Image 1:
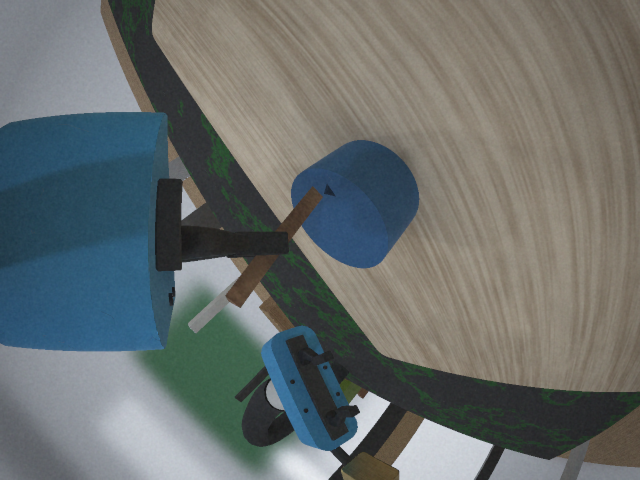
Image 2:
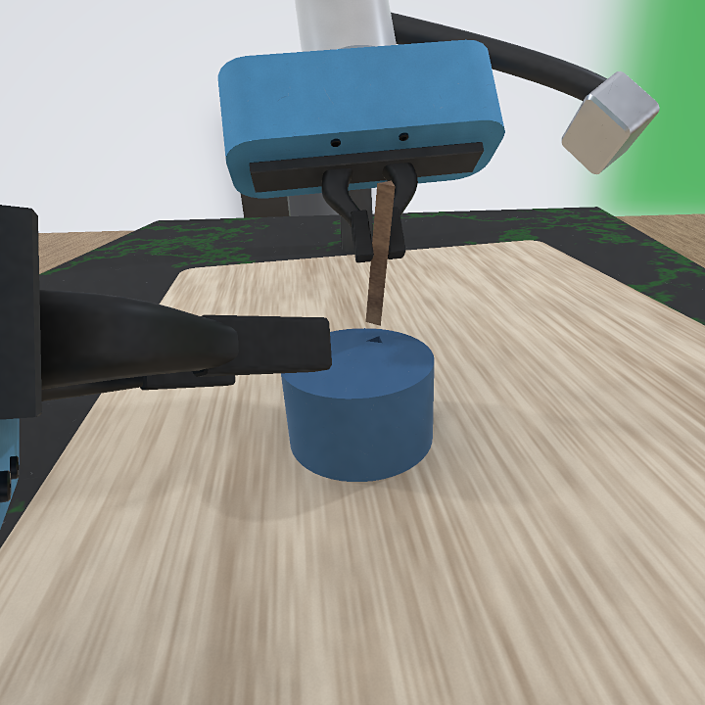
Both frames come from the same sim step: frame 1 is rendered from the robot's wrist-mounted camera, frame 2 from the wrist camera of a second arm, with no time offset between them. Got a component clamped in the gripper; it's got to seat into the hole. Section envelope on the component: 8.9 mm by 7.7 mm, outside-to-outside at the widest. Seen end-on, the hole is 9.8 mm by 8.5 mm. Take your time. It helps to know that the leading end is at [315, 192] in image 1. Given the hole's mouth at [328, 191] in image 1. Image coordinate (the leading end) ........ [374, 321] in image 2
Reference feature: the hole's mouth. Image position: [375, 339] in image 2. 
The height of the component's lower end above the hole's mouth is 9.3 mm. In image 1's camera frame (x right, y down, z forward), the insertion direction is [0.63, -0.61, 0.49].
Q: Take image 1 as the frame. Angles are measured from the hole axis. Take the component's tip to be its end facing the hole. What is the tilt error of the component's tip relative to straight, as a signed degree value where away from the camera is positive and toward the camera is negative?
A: +4°
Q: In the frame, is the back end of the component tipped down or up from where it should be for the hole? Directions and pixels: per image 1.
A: down
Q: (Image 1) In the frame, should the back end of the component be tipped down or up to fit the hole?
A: up
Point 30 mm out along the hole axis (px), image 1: [295, 218]
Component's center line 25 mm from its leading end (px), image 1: [292, 221]
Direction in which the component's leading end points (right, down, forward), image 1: [0.48, -0.72, 0.51]
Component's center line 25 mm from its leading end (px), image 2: [378, 281]
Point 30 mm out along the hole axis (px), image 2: [374, 289]
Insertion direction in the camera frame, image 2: [0.05, 0.90, 0.44]
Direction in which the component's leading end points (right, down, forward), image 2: [-0.06, 0.82, 0.57]
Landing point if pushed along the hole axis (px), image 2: [375, 336]
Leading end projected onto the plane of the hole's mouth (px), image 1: [325, 185]
